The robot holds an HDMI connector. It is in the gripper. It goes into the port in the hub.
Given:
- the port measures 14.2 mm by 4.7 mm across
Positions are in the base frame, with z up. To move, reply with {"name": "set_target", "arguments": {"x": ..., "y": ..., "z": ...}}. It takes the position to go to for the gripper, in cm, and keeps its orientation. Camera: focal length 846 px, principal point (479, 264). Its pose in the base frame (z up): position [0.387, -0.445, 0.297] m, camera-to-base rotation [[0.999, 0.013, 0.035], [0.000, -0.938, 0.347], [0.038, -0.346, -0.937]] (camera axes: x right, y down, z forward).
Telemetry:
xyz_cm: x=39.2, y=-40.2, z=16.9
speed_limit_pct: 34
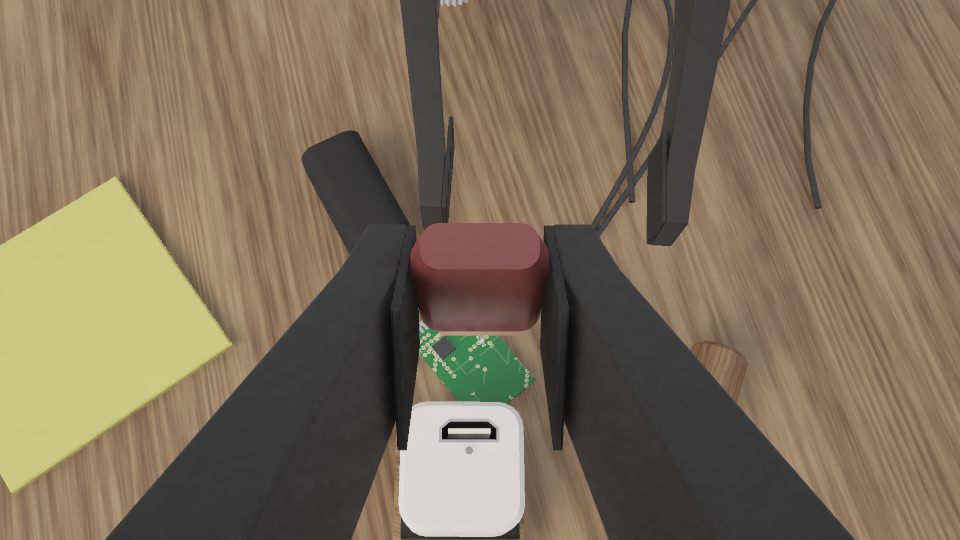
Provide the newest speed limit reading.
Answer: 34%
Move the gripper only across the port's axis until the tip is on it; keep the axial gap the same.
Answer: {"name": "set_target", "arguments": {"x": 39.2, "y": -40.8, "z": 16.9}}
